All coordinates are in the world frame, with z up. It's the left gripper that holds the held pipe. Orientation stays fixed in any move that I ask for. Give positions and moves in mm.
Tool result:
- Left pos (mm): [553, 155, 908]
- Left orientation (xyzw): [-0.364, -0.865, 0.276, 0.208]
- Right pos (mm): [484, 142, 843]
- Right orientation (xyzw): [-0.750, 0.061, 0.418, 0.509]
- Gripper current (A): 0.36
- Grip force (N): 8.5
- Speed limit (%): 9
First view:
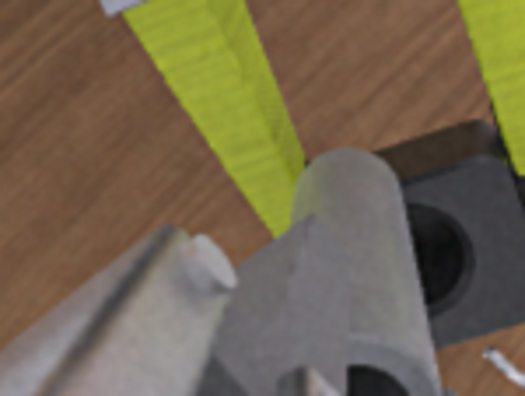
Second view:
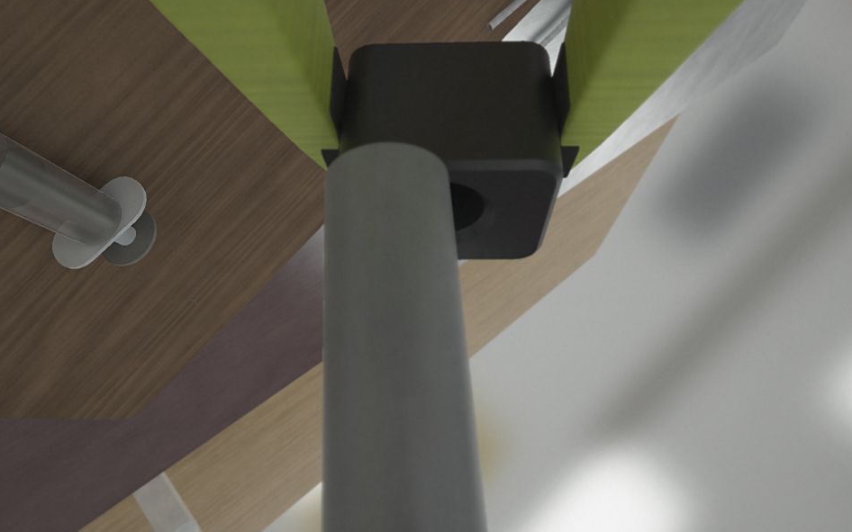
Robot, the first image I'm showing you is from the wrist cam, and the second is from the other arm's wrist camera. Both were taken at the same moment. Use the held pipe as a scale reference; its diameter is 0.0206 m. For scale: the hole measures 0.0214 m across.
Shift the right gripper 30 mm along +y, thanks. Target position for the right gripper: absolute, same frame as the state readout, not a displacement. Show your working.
Now at [484, 142, 843]
Move by [0, 30, 0]
x: 484 + 0 = 484
y: 142 + 30 = 172
z: 843 + 0 = 843
=> [484, 172, 843]
